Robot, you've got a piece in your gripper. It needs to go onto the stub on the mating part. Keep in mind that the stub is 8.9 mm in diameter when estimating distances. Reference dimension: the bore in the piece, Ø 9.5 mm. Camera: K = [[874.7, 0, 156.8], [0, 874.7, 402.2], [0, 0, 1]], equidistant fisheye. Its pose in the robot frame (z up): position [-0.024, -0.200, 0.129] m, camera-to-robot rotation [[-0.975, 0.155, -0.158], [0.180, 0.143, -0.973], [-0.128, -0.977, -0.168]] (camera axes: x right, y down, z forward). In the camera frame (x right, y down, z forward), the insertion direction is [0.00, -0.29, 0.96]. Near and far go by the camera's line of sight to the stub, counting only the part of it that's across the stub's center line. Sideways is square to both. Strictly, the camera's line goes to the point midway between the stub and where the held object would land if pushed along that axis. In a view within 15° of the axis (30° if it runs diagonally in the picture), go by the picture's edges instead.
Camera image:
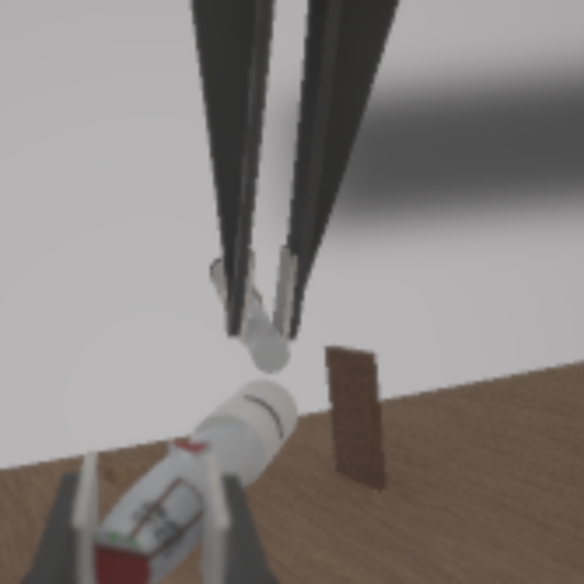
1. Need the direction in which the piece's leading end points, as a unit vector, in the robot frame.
[-0.55, -0.83, 0.07]
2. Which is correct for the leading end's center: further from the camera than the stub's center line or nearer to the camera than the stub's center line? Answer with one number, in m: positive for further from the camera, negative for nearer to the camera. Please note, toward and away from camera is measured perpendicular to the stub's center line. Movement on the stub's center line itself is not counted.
0.0011
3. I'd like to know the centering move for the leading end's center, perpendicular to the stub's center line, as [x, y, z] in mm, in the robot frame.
[-5.5, 1.5, 3.1]
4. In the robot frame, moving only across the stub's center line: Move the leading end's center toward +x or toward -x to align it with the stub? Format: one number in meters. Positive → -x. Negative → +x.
0.0055
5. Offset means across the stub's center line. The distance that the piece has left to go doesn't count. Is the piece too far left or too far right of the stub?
left
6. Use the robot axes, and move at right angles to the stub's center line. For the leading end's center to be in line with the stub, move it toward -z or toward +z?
+z
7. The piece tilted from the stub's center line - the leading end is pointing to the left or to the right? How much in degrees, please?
20° right
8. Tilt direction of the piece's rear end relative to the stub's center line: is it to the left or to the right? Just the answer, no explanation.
Left
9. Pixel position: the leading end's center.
[265, 411]
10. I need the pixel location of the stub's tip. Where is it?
[271, 355]
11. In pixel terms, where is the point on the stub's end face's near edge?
[263, 338]
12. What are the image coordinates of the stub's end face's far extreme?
[278, 371]
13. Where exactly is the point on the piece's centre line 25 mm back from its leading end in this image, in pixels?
[227, 451]
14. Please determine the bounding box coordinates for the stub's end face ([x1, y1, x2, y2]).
[252, 337, 289, 373]
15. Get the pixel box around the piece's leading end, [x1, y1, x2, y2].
[233, 379, 297, 443]
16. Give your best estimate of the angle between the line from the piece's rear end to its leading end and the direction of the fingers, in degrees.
23
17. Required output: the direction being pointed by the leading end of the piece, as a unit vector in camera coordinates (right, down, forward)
[0.38, -0.27, 0.88]
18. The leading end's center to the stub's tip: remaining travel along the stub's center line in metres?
Unclear at this size: probably 0.0260 to 0.0480 m. A closer look would help.
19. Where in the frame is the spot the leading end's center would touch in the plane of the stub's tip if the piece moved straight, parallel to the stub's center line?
[248, 370]
